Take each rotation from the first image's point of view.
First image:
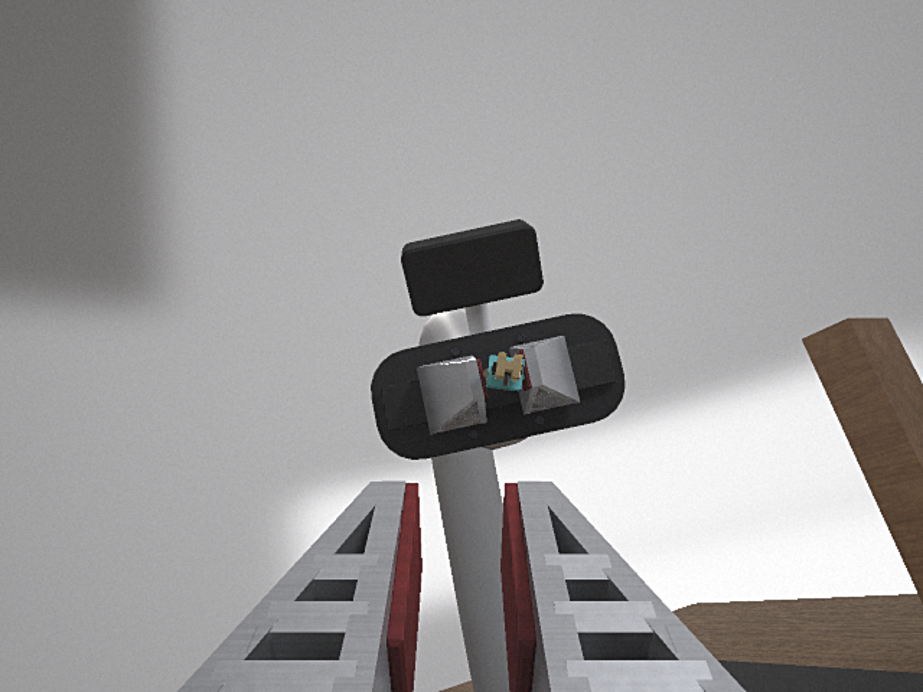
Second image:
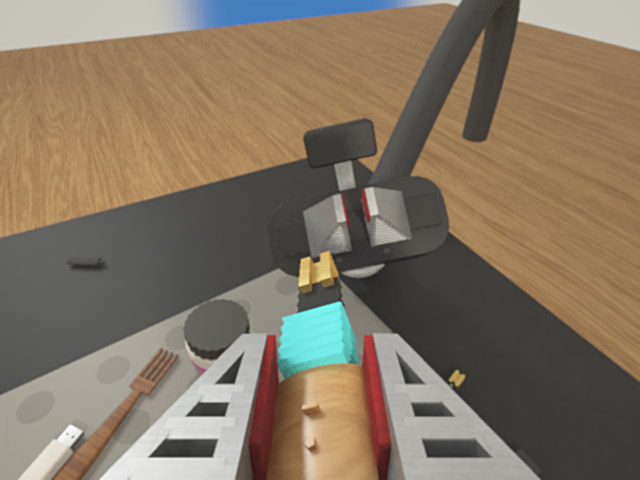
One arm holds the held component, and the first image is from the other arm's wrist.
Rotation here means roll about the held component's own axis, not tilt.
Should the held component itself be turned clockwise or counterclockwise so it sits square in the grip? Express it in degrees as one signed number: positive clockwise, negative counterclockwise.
-19.1
